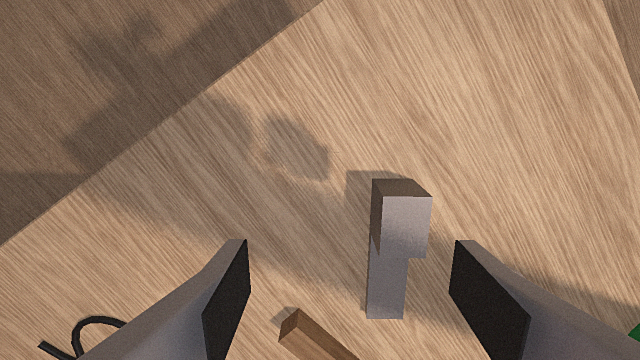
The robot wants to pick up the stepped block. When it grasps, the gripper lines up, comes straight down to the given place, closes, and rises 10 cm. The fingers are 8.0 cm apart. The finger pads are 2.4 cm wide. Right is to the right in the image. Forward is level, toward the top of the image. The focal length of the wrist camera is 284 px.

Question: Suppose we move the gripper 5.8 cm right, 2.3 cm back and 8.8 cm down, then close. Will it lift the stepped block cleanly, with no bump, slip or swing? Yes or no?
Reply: Yes
